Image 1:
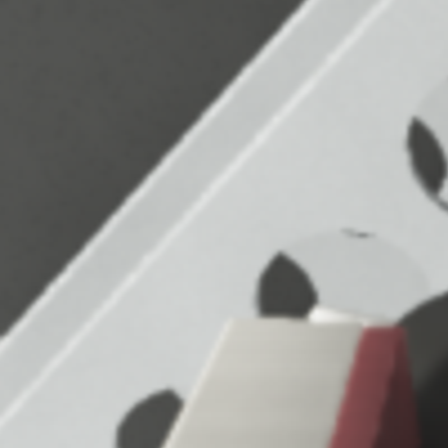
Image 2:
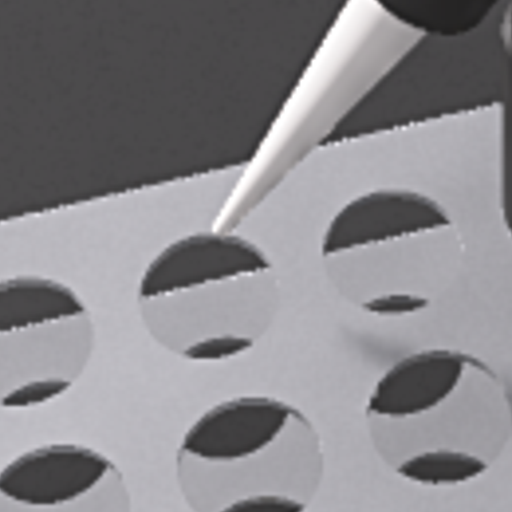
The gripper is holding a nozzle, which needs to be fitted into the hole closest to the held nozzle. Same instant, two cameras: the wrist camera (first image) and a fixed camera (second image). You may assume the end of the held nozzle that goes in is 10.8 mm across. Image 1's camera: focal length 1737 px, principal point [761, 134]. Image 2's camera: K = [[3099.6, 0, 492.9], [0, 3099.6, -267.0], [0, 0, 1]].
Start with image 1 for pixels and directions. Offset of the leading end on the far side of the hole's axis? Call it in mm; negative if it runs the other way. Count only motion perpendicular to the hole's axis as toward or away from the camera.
-4.4
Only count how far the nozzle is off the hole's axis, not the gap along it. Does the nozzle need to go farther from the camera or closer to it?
Farther from the camera, by 4.4 mm.
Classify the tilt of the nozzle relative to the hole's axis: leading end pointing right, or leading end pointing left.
left
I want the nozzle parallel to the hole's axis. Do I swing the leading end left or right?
right
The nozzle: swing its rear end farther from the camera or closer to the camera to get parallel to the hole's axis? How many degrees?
29 degrees farther
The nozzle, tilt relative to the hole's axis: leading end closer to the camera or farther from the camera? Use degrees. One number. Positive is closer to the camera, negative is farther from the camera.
-29
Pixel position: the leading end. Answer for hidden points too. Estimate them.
[322, 316]
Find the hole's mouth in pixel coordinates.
[344, 306]
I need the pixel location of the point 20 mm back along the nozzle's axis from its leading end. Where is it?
[370, 346]
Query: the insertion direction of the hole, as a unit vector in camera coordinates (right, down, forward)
[-0.11, -0.47, 0.88]
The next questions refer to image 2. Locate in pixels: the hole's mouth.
[209, 295]
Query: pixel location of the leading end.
[220, 230]
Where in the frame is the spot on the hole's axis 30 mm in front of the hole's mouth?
[191, 176]
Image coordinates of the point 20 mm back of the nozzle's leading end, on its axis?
[290, 139]
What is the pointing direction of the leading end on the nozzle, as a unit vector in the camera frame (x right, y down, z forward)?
[-0.49, 0.66, 0.56]
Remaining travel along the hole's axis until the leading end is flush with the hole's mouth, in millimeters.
8.9 mm
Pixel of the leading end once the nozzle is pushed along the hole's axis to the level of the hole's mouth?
[225, 264]
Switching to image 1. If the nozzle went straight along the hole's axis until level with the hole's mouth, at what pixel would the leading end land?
[332, 268]
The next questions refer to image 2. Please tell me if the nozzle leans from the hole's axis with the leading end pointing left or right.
left
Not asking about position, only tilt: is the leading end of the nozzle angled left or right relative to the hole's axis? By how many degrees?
31 degrees left
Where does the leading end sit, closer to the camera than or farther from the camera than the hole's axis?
farther
